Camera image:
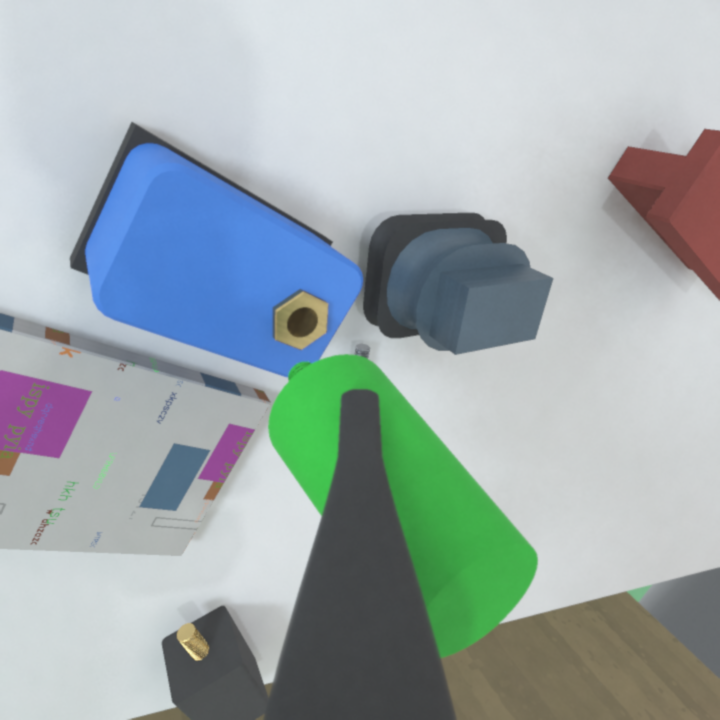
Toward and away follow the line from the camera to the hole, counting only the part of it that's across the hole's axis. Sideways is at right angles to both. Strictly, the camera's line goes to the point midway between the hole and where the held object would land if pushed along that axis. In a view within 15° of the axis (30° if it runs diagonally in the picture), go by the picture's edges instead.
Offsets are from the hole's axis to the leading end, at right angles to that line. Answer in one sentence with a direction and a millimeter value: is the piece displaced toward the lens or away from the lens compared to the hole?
It is displaced 3.7 mm away from the lens.
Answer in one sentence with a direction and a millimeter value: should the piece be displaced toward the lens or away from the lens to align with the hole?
It should be displaced 3.7 mm toward the lens.
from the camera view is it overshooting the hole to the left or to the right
to the left
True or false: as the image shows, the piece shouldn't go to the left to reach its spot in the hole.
True
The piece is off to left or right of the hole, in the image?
Left
